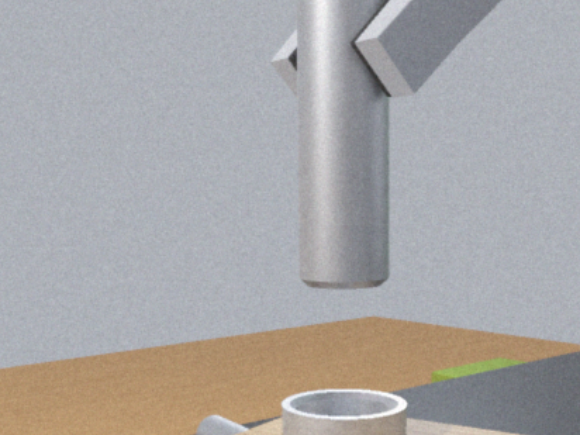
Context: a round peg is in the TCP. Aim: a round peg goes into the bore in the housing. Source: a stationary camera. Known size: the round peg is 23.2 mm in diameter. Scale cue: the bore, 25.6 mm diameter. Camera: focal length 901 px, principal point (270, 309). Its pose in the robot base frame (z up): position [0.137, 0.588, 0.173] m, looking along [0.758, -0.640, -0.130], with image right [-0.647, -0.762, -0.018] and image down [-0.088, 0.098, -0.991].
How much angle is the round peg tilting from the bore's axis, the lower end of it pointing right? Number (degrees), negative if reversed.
0
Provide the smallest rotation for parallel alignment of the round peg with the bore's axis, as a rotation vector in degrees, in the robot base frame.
[0, 0, 0]
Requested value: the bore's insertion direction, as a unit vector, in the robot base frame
[0.00, 0.00, -1.00]
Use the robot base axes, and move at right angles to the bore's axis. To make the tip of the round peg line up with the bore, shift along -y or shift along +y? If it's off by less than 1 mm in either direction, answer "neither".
neither
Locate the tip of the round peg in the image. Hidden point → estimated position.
(344, 285)
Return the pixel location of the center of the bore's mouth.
(343, 403)
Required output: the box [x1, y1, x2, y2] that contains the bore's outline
[295, 392, 392, 415]
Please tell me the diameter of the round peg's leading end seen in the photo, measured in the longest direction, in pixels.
74
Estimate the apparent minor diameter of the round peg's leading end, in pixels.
8
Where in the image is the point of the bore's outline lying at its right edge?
(392, 403)
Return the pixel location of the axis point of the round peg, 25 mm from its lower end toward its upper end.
(343, 187)
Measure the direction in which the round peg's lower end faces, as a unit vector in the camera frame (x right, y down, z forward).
[0.02, 0.99, 0.13]
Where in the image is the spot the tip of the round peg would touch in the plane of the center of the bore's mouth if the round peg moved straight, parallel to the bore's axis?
(344, 402)
